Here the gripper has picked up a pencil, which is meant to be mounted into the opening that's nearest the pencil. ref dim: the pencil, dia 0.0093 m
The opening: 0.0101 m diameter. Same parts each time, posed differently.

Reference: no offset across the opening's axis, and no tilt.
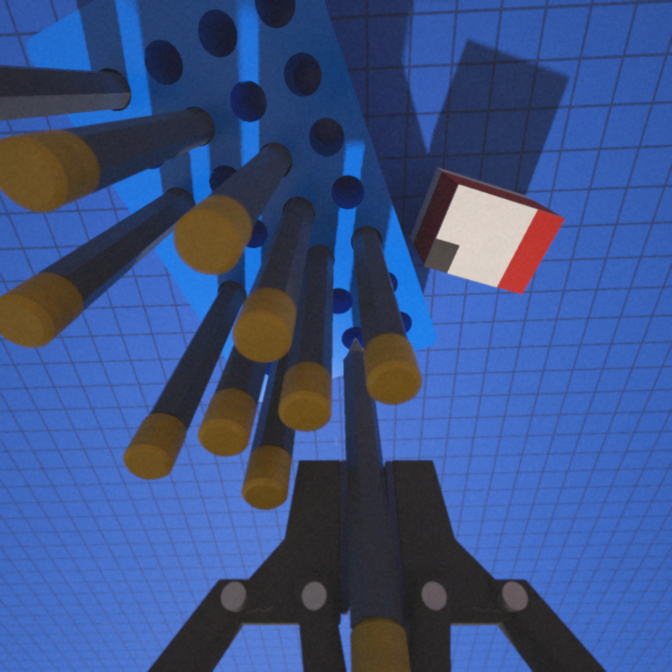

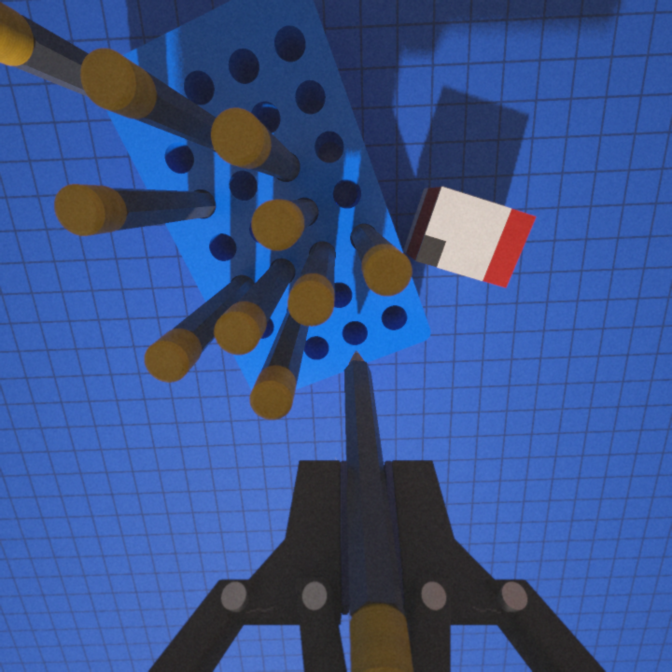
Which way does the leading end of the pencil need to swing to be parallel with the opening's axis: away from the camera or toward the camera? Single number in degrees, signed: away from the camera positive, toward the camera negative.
7

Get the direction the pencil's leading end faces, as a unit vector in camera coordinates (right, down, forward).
[0.01, -0.43, 0.90]

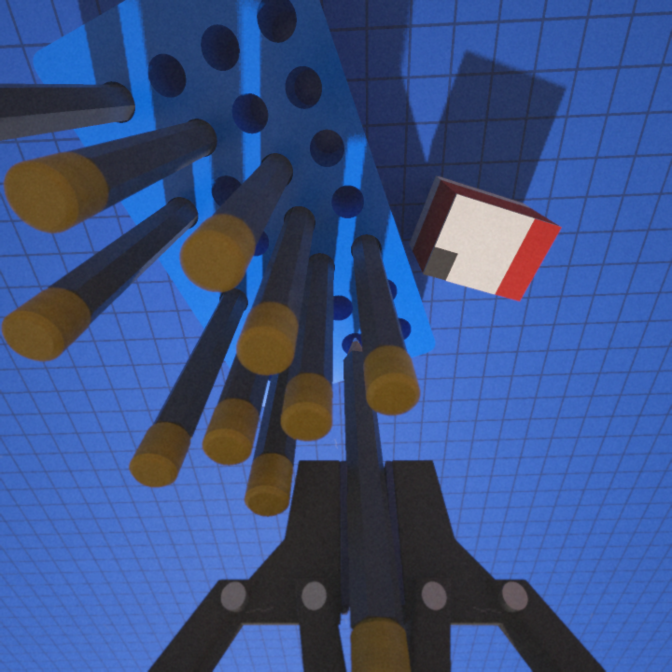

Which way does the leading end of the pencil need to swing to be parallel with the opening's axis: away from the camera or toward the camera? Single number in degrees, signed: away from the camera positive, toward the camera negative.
0

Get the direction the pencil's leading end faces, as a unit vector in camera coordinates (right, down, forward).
[0.00, -0.51, 0.86]

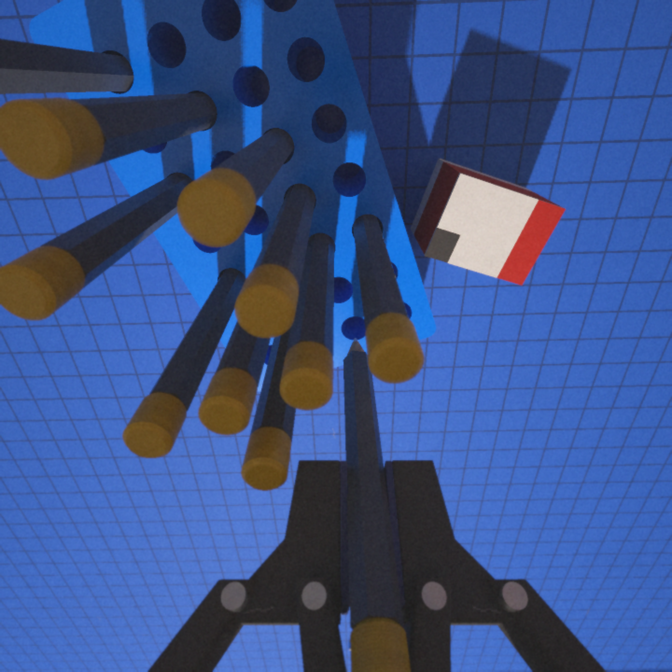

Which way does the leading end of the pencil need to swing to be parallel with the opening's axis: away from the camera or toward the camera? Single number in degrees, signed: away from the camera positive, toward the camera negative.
0

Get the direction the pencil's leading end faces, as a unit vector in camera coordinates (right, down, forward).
[0.00, -0.51, 0.86]

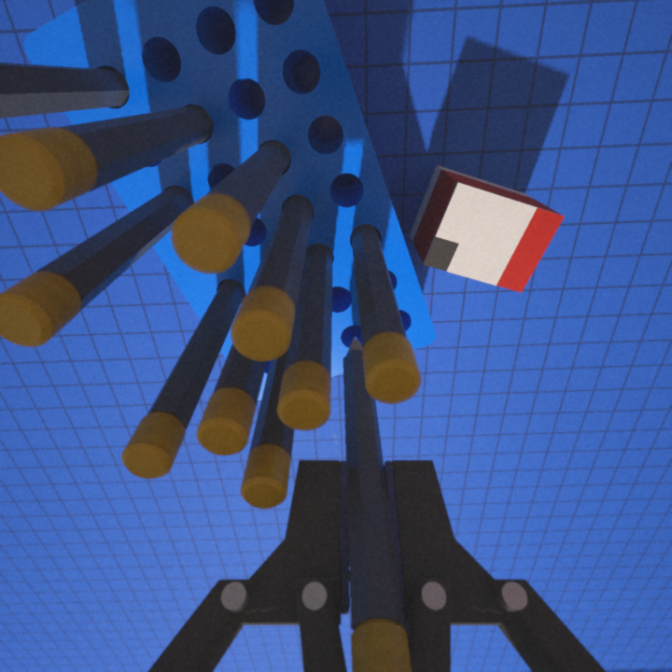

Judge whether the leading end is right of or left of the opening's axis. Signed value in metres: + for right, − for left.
0.0002

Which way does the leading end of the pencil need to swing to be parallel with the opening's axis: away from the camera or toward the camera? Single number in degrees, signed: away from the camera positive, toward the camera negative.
0

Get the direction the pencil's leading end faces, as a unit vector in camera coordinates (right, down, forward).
[0.00, -0.52, 0.86]

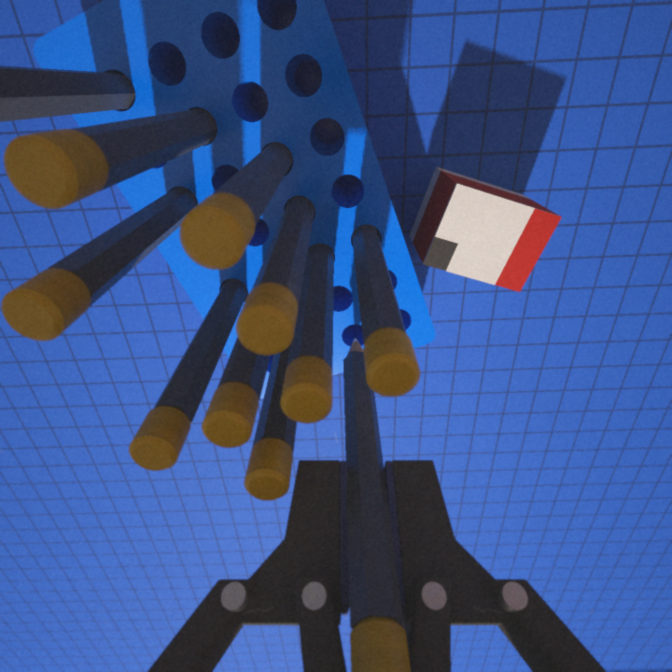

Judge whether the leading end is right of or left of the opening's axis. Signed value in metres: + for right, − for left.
-0.0001

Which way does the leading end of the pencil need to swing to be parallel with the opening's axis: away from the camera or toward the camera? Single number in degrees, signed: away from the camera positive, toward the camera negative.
0

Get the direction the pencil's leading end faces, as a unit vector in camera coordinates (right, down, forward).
[0.00, -0.51, 0.86]

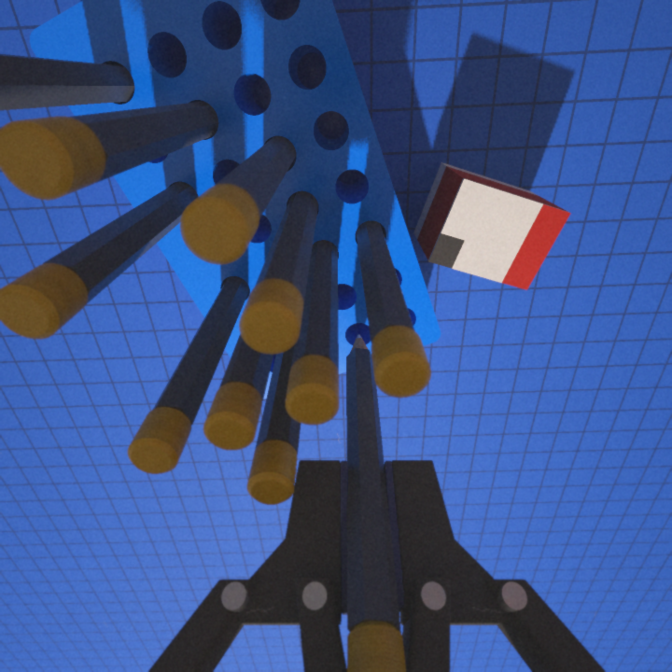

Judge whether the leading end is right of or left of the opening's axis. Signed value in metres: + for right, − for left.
0.0000

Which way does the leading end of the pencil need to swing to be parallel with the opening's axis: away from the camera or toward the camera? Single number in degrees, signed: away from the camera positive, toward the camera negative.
1

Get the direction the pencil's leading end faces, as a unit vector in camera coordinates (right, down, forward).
[0.02, -0.53, 0.85]

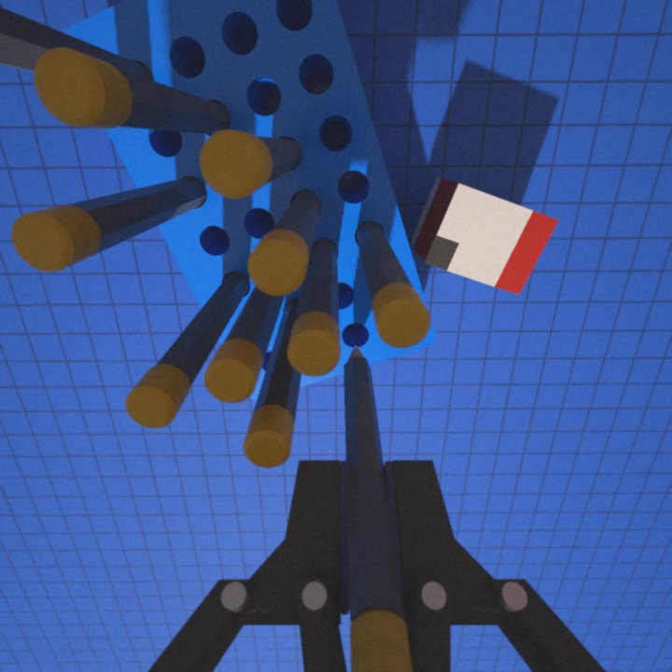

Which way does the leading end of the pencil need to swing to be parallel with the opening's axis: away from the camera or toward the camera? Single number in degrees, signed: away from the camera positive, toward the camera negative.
3

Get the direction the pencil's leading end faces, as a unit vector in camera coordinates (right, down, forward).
[0.00, -0.46, 0.89]
